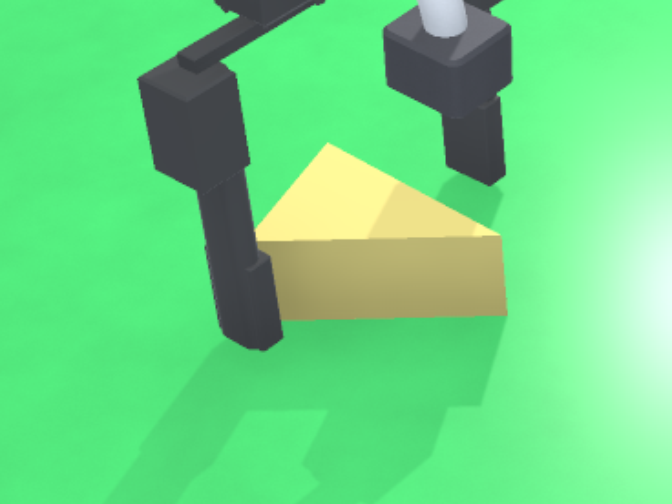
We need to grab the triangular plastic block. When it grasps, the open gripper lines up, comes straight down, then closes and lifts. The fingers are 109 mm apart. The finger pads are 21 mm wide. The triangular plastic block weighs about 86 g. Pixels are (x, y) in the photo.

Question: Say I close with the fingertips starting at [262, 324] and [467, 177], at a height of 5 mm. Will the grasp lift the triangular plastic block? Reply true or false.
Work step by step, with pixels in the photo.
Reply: Way in: clear.
The fingers overlap it by 31 mm from their tips.
Width at the pads: 59 mm
Once gripped, the pads press on it about 5° from head-on.
Weight: about 86 g
Center of mass: [362, 245], 14 mm horizontally from the middle of where it's gripped
The pads can hold that.
Answer: true
